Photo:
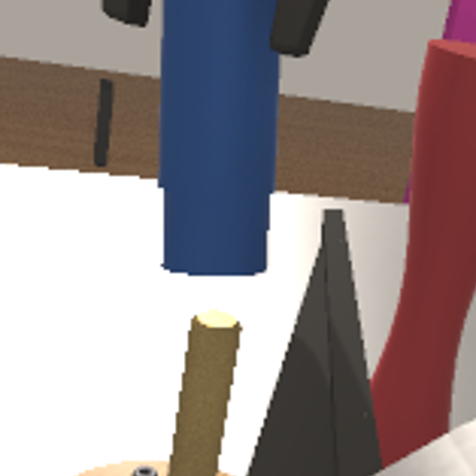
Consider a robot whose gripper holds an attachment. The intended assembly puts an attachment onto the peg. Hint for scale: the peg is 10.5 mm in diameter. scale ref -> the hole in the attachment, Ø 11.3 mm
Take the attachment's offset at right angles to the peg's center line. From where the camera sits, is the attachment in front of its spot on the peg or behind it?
in front

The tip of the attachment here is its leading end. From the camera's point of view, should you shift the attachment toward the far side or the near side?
The far side

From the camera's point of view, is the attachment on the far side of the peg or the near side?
The near side

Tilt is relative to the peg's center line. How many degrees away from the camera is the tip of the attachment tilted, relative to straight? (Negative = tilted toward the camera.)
-15°

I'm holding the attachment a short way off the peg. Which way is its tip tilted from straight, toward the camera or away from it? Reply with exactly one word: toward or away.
toward

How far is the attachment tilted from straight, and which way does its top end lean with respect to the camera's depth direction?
15 degrees, top end away from the camera

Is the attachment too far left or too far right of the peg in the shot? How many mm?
Left, 2 mm

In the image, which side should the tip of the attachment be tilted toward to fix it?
Left
